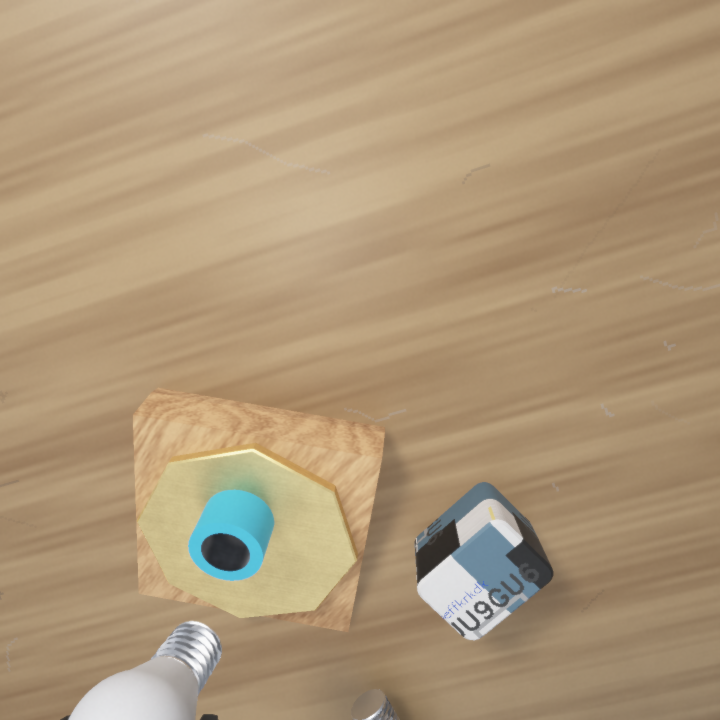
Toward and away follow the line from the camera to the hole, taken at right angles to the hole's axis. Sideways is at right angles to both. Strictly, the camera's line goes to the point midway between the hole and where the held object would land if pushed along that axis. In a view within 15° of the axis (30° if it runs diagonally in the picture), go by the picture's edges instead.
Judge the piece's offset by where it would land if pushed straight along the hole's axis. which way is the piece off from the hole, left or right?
right
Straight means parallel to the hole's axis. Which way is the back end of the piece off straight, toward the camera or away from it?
Toward the camera, by 11°.
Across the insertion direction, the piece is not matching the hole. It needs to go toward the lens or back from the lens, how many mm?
Back from the lens, 1.5 mm.
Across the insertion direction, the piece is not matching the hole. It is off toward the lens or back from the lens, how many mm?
Toward the lens, 1.5 mm.
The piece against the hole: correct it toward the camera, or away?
away
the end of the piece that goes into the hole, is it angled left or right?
right
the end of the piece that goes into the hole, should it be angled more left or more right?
left
